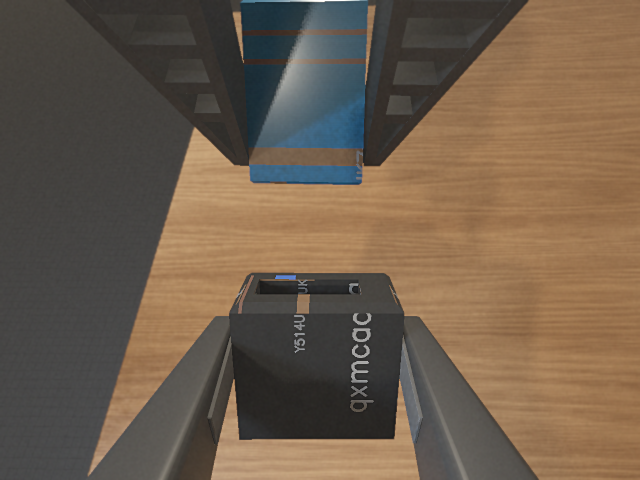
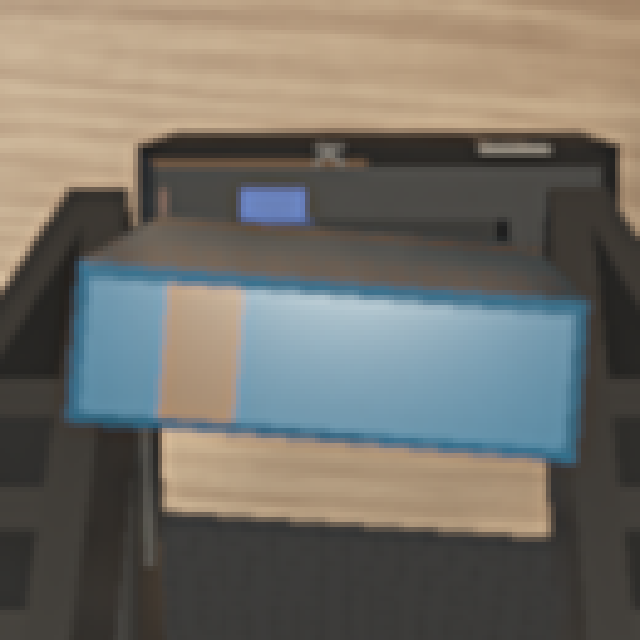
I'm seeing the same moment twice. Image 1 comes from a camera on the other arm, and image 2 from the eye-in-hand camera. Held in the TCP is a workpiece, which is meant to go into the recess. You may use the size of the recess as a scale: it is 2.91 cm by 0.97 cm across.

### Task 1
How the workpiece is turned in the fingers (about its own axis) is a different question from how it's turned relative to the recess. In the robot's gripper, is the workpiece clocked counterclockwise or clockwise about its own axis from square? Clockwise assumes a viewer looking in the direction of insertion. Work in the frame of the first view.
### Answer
clockwise
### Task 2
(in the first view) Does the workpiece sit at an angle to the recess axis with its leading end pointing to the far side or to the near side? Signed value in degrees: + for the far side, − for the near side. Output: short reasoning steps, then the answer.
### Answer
Leading end at (307, 181)
30 mm back along its center line: (306, 56)
If it were straight, that would be at (306, 56)
The difference has a component of 0.2 px to the far side
At about 0.63 px/mm, that's 0.2 / 0.63 = 0.3 mm
Its back end leans asin(0.3 / 30) = 1° that way, so its leading end points to the near side
So: -1
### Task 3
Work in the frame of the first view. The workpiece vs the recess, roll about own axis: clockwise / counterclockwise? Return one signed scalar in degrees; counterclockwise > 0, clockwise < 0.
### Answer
-5
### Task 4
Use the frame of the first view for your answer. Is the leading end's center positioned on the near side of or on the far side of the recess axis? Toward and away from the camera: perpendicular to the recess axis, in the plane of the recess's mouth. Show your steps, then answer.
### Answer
Leading end at (307, 181), recess at (308, 286)
Gap along the axis ≈ 29.2 mm
Pushed straight in, it lands at (308, 283)
Its miss has a component of 3.2 px to the far side
Scale that way ≈ 1.53 px/mm
Offset = 3.2 / 1.53 = 2.1 mm
So: far side
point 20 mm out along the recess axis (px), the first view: (307, 217)
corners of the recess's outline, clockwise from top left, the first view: (259, 279), (358, 279), (361, 294), (253, 294)
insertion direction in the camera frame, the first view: [-0.01, 0.95, 0.31]
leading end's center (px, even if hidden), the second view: (343, 287)
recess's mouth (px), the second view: (349, 273)
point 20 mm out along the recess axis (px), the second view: (345, 299)
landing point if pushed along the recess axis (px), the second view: (349, 250)
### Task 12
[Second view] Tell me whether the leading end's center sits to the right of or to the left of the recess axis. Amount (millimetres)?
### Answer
0.0 mm
